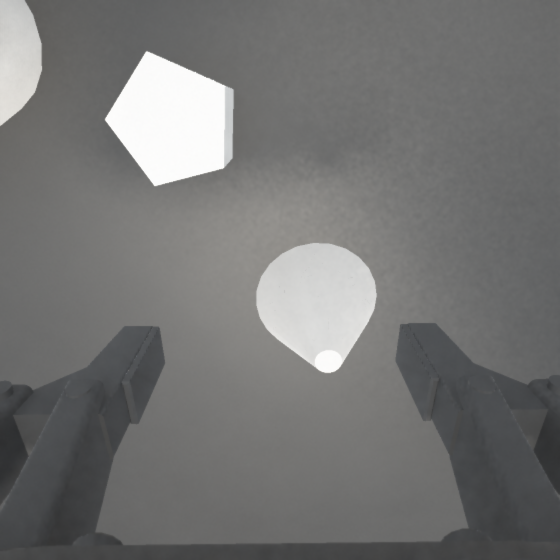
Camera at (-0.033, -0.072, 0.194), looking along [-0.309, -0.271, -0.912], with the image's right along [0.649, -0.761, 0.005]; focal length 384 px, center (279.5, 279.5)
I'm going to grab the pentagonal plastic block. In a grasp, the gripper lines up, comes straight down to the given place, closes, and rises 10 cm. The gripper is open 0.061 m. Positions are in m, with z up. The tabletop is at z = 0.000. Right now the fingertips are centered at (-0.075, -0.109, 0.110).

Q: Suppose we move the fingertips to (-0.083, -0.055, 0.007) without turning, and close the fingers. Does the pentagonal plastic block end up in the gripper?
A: Yes.

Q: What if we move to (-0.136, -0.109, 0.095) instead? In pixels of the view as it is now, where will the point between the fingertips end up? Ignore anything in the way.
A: (166, 430)

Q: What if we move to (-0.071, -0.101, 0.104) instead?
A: (267, 302)
